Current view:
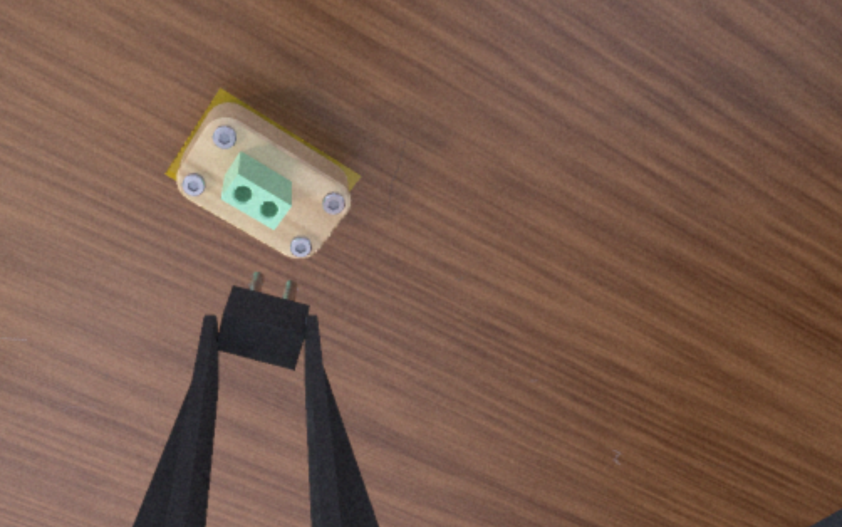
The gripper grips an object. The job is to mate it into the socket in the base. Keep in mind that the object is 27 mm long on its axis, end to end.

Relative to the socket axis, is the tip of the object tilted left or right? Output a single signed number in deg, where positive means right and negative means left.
6

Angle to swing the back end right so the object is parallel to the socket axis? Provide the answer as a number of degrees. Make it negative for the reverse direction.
6

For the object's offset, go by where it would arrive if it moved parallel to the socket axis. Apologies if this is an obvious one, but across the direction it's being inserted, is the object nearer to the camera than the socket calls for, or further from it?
further

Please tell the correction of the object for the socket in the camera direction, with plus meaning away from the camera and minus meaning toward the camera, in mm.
-8 mm

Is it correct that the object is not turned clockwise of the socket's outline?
Yes

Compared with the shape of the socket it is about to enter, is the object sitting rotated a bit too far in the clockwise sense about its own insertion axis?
No

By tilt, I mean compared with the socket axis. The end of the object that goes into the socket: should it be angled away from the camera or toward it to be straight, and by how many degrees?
Toward the camera, 4°

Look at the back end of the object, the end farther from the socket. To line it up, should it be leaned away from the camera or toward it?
Away

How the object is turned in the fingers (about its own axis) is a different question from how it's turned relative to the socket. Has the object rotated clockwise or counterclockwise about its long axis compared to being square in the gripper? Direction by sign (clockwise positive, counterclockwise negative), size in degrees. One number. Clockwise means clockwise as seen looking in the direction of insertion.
13

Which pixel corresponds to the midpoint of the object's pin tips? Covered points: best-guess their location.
(274, 282)

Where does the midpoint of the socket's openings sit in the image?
(256, 202)

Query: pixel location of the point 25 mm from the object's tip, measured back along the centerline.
(260, 336)

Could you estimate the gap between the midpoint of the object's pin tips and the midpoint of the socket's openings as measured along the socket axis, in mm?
26 mm

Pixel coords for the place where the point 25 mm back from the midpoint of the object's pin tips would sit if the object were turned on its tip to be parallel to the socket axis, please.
(272, 345)

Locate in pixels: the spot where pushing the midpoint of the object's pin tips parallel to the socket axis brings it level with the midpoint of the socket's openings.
(275, 229)
